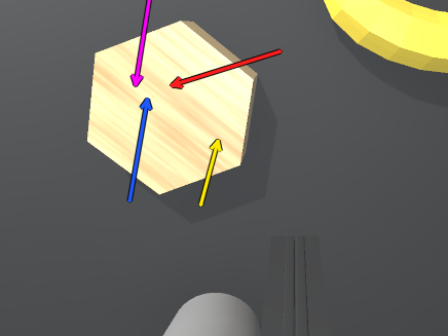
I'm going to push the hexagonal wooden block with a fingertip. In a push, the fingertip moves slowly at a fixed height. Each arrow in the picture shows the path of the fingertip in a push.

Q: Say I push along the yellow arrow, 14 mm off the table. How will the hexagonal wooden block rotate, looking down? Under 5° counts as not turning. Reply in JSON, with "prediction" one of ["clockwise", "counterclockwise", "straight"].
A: {"prediction": "counterclockwise"}
